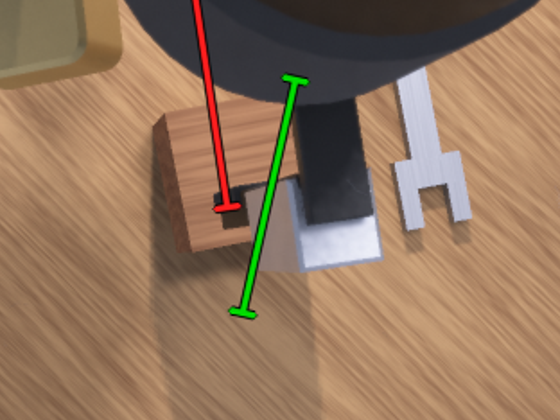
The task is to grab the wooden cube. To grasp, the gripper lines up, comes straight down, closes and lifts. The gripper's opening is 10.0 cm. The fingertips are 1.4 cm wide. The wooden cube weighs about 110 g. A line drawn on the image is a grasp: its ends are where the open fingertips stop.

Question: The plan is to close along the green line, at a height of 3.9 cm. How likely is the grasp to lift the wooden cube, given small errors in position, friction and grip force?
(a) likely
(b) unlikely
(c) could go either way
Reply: a
